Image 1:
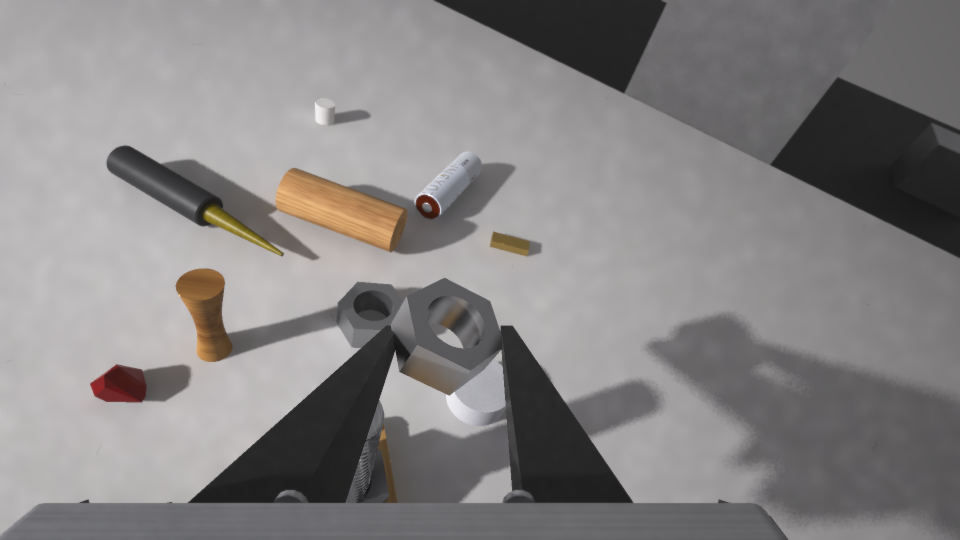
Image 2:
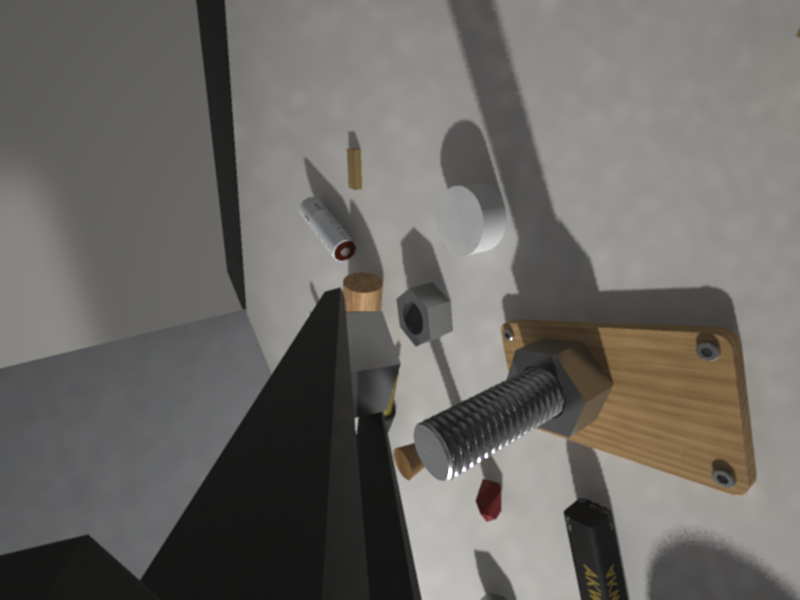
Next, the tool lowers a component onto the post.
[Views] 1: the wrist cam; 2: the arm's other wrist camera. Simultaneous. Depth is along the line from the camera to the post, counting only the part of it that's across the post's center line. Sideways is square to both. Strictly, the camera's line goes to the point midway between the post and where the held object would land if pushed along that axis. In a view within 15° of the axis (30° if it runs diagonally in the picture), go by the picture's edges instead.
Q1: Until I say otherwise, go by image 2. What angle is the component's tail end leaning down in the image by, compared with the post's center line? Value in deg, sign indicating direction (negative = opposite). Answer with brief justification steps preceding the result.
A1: Leading end at [370, 357]
10 mm back along its center line: [344, 361]
If it were straight, that would be at [344, 367]
The difference has a component of 4.5 px up in the image
At about 3.03 px/mm, that's 4.5 / 3.03 = 1.5 mm
Its tail end leans asin(1.5 / 10) = 9° that way, so its leading end points down in the image
Answer: -9

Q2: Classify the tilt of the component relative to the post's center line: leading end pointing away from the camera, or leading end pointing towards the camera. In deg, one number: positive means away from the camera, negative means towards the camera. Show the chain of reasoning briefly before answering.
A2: Leading end at [370, 357]
10 mm back along its center line: [344, 361]
If it were straight, that would be at [344, 367]
The difference has a component of 1.6 px towards the camera
At about 1.13 px/mm, that's 1.6 / 1.13 = 1.4 mm
Its tail end leans asin(1.4 / 10) = 8° that way, so its leading end points away from the camera
Answer: 8

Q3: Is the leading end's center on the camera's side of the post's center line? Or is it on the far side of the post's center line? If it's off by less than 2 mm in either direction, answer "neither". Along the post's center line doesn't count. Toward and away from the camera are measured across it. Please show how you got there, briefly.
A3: Image 2: leading end at [370, 357], post at [430, 452]
Image 1: leading end at [437, 348], post at [353, 413]
Let g be the gap along the axis, d the offset away from image 2's camera, and s the offset downward in image 2
s ≈ -35.4 mm
In image 2 it looks 3.8 mm out along the axis: 0.9 g + 0.43 d + 0.07 s = 3.8
In image 1 it looks 26.0 mm across the axis (right is positive): -0.6 d - 0.8 s = 26.0
Solving: g = 5.1 mm, d = 3.9 mm
Answer: Far side

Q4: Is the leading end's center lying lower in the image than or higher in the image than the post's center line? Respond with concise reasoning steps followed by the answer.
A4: Leading end at [370, 357], post at [430, 452]
Gap along the axis ≈ 4.9 mm
Pushed straight on, it lands at [382, 353]
Its miss has a component of 109.7 px up in the image
Scale that way ≈ 3.1 px/mm
Offset = 109.7 / 3.1 = 35.4 mm
Answer: Higher
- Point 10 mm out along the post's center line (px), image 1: [355, 397]
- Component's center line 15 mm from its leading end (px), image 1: [454, 324]
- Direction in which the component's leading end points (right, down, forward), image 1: [-0.43, 0.63, 0.64]
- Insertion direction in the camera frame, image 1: [-0.24, 0.69, 0.68]
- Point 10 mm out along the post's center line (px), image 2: [404, 466]
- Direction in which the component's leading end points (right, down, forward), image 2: [0.83, -0.05, 0.56]
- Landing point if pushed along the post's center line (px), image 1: [434, 356]

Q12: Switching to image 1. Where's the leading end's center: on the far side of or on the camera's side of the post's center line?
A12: Far side
